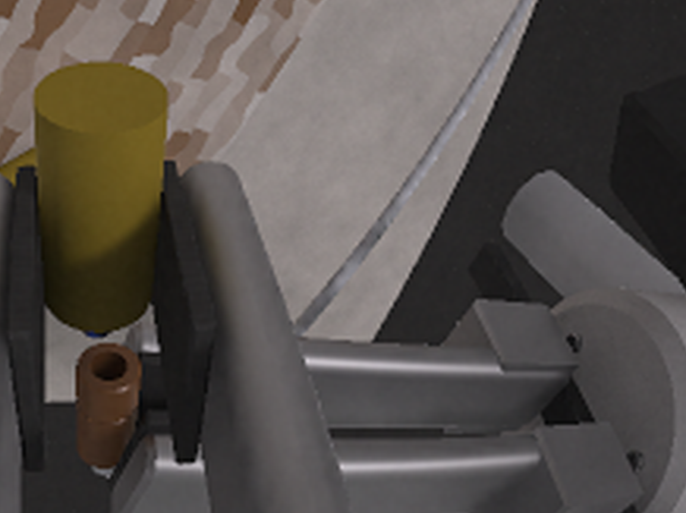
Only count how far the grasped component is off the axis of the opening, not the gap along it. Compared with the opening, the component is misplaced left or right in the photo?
Left
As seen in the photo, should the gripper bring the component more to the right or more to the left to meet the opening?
It should bring it more to the right.
